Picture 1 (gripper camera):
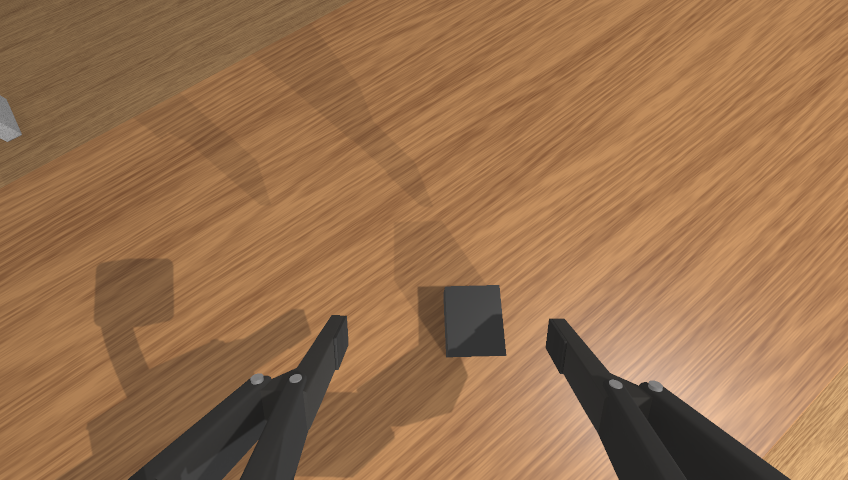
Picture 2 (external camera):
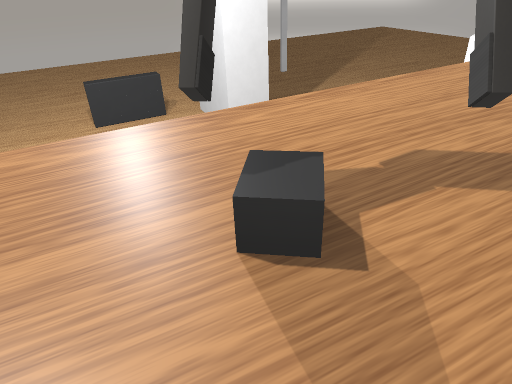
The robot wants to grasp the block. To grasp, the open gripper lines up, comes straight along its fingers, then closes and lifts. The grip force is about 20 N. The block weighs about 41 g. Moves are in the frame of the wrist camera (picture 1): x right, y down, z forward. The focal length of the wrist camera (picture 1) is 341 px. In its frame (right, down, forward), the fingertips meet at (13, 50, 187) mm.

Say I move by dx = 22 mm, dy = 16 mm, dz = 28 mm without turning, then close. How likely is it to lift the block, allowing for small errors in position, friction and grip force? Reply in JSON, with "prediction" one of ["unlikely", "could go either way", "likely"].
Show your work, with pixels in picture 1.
Open fingertips: (393, 342) and (566, 345)
Their height above the table: 27 mm
Way in: clear.
The fingers overlap it by 6 mm from their tips.
Width at the pads: 35 mm
Once gripped, the pads press on it head-on.
Weight: about 41 g
Center of mass: (472, 322)
The pads can hold that.
Answer: {"prediction": "likely"}
